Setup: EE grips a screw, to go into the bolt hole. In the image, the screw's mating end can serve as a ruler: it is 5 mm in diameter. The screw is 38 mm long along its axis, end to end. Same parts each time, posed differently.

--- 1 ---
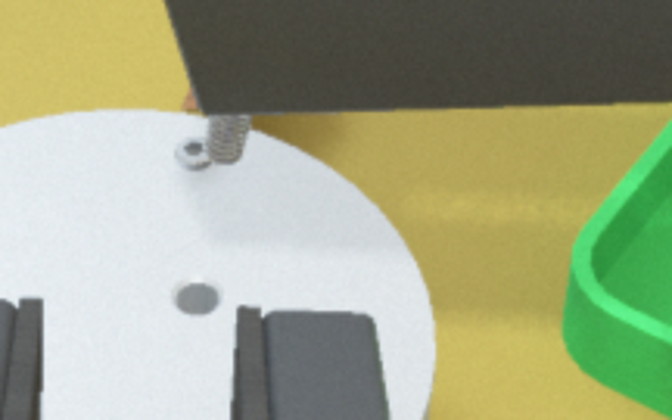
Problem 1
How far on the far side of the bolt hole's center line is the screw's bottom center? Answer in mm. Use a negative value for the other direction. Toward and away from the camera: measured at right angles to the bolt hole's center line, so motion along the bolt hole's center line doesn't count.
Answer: -2
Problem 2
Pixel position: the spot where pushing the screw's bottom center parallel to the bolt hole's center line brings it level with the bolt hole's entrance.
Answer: (226, 308)

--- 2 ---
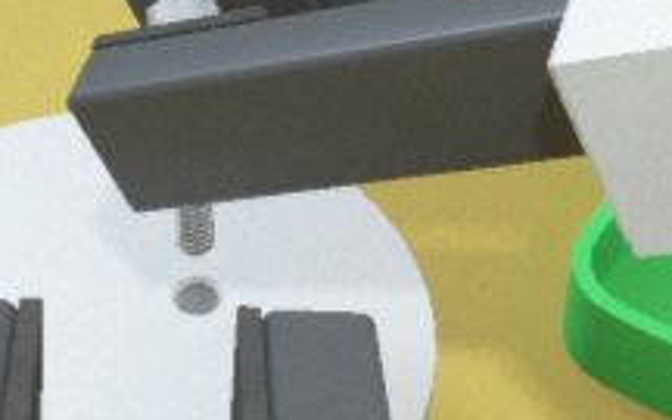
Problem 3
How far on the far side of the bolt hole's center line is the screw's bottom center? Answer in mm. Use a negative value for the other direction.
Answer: 0
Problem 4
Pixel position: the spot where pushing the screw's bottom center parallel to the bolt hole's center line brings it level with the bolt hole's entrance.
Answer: (197, 295)

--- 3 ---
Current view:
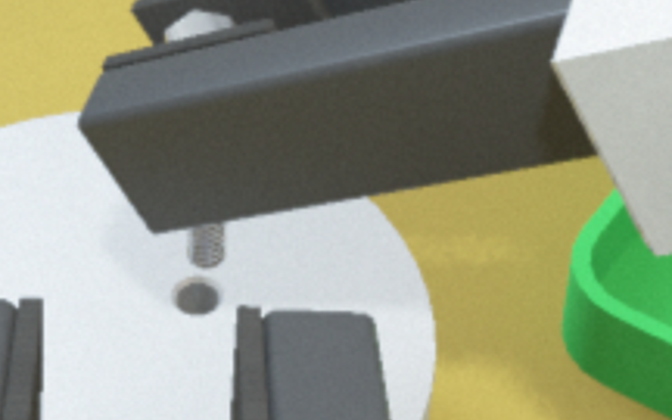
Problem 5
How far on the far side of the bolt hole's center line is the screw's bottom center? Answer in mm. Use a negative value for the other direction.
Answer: -3
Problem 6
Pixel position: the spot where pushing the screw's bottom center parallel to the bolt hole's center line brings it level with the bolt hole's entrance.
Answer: (208, 310)

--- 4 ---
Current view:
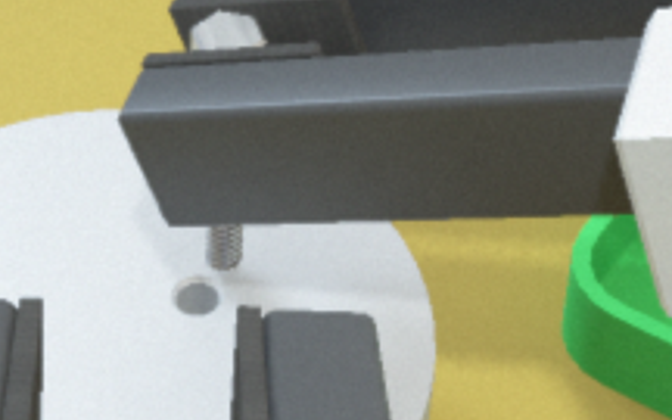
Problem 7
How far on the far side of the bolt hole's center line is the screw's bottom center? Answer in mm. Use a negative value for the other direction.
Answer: +4
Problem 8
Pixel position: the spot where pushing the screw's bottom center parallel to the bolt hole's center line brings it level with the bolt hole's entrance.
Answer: (223, 272)

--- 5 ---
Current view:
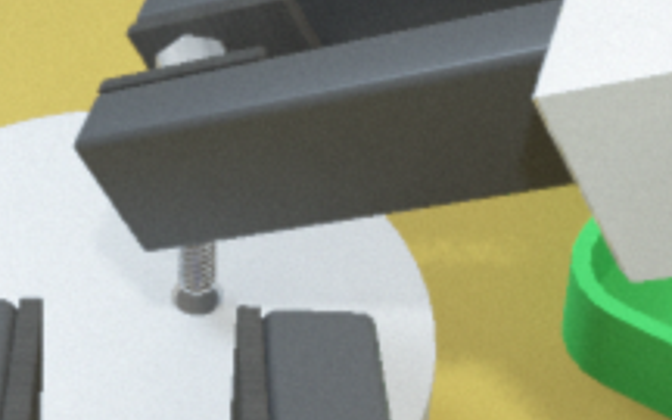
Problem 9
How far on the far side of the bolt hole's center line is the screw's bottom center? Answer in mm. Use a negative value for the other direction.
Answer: 0
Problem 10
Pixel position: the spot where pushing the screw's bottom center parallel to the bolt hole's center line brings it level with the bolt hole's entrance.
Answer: (197, 296)

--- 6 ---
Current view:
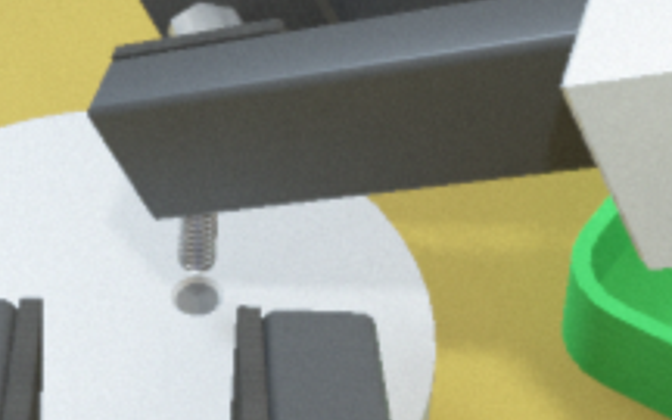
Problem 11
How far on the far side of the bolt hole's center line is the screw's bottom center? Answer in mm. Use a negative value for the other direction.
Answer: 0
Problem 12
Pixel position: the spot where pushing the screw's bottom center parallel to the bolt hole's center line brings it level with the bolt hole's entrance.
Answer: (197, 295)

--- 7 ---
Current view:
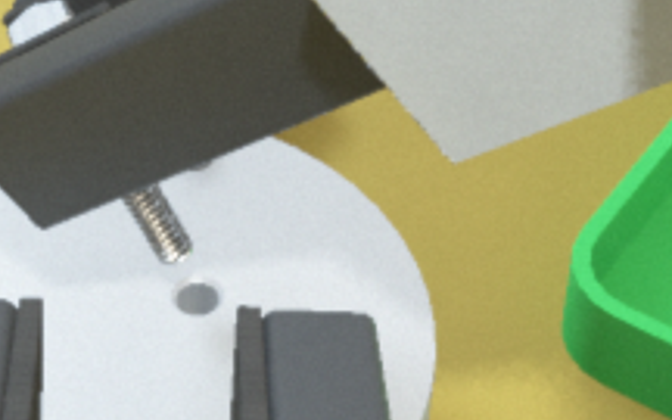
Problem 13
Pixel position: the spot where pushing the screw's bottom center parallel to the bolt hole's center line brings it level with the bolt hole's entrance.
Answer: (179, 296)
